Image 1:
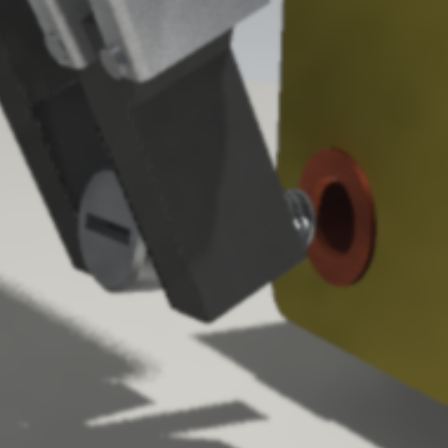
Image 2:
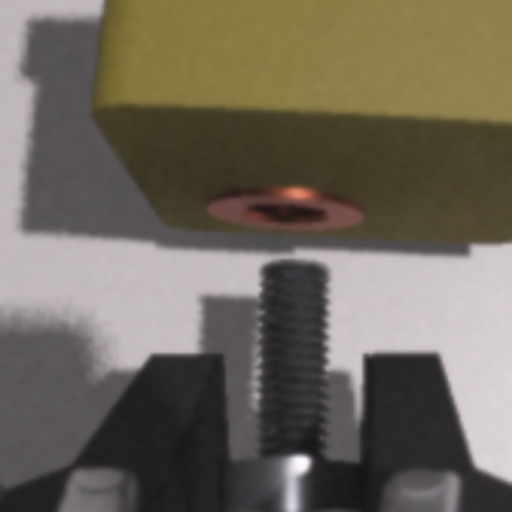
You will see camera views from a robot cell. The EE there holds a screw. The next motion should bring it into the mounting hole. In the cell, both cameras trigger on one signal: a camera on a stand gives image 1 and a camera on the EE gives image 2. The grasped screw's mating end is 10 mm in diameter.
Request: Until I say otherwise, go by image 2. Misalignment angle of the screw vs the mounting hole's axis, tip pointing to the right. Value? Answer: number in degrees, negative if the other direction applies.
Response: -2
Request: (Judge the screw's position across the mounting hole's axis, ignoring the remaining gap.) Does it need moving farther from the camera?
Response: Yes.
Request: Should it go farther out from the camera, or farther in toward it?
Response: Farther out from the camera, 0.8 mm.
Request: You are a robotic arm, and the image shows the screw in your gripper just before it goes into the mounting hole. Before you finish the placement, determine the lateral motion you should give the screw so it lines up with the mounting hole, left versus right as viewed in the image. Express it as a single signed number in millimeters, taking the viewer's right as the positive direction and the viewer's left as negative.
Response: -1.8 mm
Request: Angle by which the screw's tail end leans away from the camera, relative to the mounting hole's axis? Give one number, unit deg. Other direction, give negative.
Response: -5
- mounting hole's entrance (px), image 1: x=333, y=217
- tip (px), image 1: x=298, y=221
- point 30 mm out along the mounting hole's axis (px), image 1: x=163, y=239
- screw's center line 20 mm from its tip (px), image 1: x=188, y=225
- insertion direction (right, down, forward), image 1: [0.85, -0.04, 0.52]
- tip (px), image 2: x=295, y=267
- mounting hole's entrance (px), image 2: x=285, y=214
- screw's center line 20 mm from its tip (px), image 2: x=292, y=415
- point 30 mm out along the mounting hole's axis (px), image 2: x=273, y=435
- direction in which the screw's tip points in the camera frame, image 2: [0.00, -0.98, 0.22]
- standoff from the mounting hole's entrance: 7.4 mm
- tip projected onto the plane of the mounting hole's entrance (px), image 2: x=298, y=213
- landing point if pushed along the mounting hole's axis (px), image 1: x=339, y=215
